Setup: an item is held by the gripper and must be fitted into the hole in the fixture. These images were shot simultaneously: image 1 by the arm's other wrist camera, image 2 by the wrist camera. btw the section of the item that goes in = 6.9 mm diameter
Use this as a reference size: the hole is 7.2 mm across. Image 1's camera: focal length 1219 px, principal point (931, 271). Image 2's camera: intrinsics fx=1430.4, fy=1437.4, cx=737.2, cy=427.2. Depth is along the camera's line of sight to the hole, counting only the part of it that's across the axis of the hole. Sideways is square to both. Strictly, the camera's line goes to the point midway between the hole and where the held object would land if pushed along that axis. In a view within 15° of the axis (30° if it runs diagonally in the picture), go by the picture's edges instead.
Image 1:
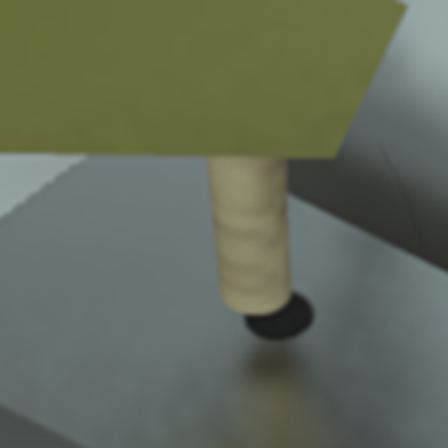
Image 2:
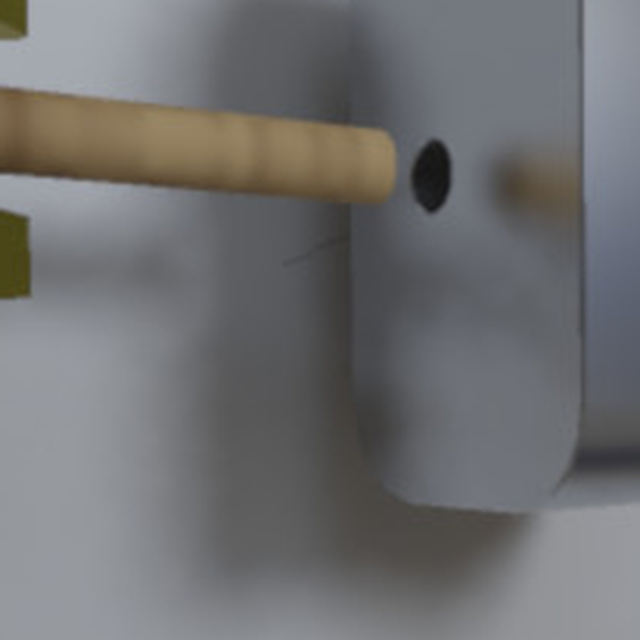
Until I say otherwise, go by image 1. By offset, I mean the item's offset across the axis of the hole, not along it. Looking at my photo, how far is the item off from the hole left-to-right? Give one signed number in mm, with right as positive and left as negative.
-2 mm
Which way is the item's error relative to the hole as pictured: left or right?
Left
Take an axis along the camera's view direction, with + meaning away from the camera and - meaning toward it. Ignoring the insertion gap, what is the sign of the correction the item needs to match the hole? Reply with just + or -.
+
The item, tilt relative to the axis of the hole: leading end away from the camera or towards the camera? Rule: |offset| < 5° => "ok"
ok
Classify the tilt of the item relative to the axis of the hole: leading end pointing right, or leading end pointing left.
Left
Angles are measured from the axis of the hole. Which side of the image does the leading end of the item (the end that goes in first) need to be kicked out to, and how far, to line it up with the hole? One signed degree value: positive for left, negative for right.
-3°
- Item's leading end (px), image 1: (256, 292)
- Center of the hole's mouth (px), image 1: (279, 314)
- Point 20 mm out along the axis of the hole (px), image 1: (263, 204)
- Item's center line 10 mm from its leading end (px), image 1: (252, 231)
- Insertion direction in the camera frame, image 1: [-0.30, 0.61, 0.73]
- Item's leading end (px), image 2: (381, 168)
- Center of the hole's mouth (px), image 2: (430, 176)
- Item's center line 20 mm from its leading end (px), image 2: (165, 146)
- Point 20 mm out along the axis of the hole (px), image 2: (239, 153)
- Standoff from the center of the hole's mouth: 7 mm
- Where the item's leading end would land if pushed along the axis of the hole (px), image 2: (445, 175)
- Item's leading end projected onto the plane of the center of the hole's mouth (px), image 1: (262, 328)
